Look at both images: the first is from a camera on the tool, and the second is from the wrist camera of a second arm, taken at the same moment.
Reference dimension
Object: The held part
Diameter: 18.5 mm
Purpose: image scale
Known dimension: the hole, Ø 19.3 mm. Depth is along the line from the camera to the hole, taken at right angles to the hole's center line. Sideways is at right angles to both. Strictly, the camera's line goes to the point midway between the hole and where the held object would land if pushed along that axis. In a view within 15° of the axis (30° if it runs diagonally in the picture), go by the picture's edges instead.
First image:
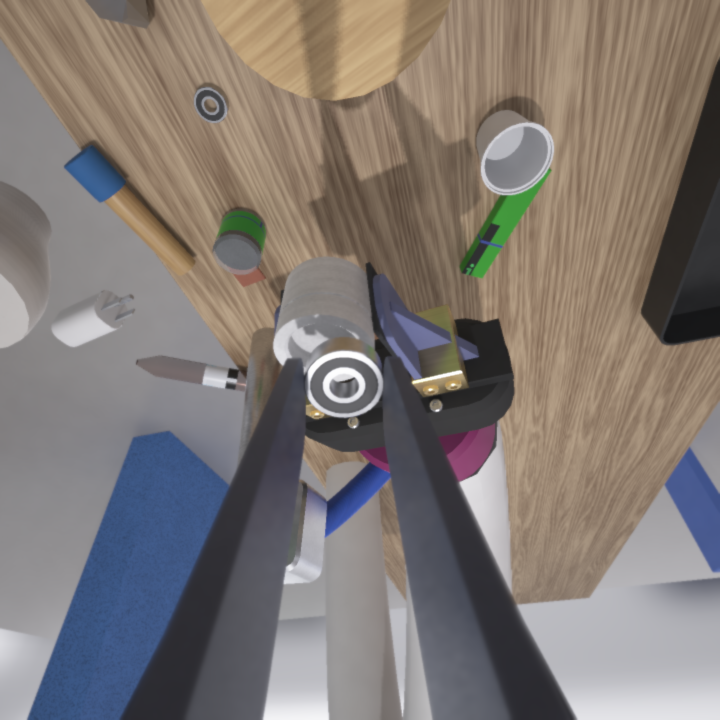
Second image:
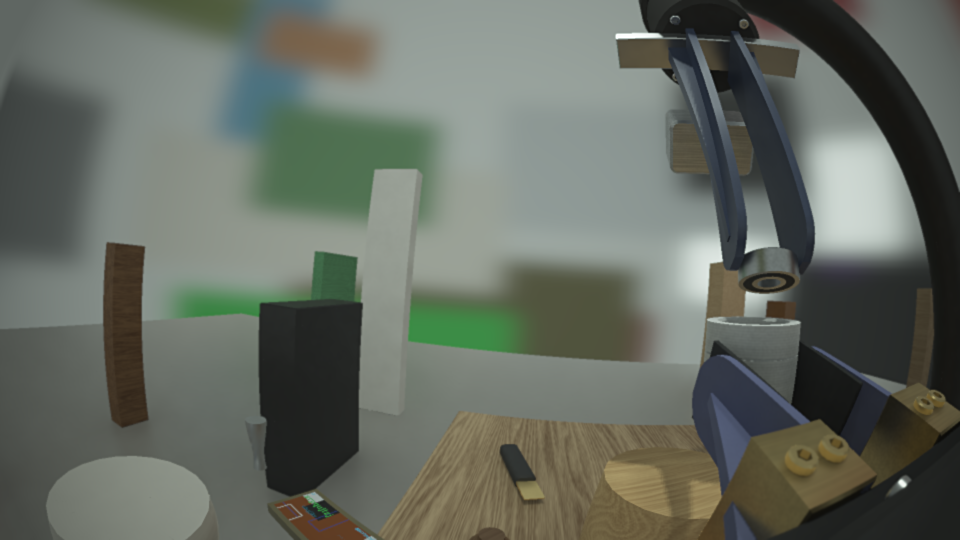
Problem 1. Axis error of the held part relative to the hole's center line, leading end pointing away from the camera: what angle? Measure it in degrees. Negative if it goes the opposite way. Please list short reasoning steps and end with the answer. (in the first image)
Leading end at [343, 370]
10 mm back along its center line: [344, 394]
If it were straight, that would be at [342, 404]
The difference has a component of 8.6 px nearer to the camera
At about 2.59 px/mm, that's 8.6 / 2.59 = 3.3 mm
Its tail end leans asin(3.3 / 10) = 19° that way, so its leading end points further from the camera
Final answer: 19
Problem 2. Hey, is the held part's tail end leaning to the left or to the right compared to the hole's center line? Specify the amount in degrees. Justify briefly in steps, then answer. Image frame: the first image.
Leading end at [343, 370]
10 mm back along its center line: [344, 394]
If it were straight, that would be at [342, 404]
The difference has a component of 1.1 px to the right
At about 4.46 px/mm, that's 1.1 / 4.46 = 0.2 mm
Its tail end leans asin(0.2 / 10) = 1° that way, so its leading end points to the left
Final answer: right, 1°
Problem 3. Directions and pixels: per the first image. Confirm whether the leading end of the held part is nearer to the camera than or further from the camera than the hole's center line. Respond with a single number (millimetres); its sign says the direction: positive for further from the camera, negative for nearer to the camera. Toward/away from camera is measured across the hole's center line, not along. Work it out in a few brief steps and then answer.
The first image: leading end at [343, 370], hole at [324, 351]
The second image: leading end at [769, 283], hole at [753, 320]
Let g be the gap along the axis, d the offset away from the first image's camera, and s the offset to the right in the first image
s ≈ 5.4 mm
In the first image it looks 4.2 mm out along the axis: 0.75 g + 0.66 d - 0.02 s = 4.2
In the second image it looks 10.3 mm out along the axis: 1.0 g - 0.08 d + 0.02 s = 10.3
Solving: g = 9.8 mm, d = -4.6 mm
Final answer: -4.6
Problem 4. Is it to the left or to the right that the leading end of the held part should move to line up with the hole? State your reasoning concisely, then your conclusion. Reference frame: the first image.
Leading end at [343, 370], hole at [324, 351]
Gap along the axis ≈ 9.8 mm
Pushed straight in, it lands at [345, 341]
Its miss has a component of 20.8 px to the right
Scale that way ≈ 3.83 px/mm
Offset = 20.8 / 3.83 = 5.4 mm
Final answer: left
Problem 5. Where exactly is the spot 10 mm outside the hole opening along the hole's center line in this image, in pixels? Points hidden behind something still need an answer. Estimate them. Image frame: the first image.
[321, 381]
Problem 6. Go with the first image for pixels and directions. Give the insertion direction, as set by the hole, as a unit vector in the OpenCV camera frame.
[0.02, -0.76, 0.65]
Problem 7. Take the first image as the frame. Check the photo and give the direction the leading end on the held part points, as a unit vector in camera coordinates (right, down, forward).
[-0.04, -0.50, 0.87]
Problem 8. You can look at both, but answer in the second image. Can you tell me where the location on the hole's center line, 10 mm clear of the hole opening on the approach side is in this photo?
[755, 282]
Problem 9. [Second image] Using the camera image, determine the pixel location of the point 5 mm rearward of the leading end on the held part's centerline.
[768, 266]
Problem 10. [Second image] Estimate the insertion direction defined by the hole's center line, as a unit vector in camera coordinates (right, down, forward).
[-0.02, 1.00, -0.03]
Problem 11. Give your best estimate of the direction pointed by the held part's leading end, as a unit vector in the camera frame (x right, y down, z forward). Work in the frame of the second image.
[-0.20, 0.93, -0.31]
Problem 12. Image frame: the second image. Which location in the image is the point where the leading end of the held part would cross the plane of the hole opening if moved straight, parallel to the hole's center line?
[767, 319]
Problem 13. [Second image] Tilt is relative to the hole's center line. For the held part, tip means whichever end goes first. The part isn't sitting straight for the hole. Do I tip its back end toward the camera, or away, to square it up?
Toward
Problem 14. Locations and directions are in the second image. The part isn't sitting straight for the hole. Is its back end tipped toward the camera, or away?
Away
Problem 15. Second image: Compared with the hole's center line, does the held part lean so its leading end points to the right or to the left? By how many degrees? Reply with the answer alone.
right, 3°
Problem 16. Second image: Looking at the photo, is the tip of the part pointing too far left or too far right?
It's pointing too far right.
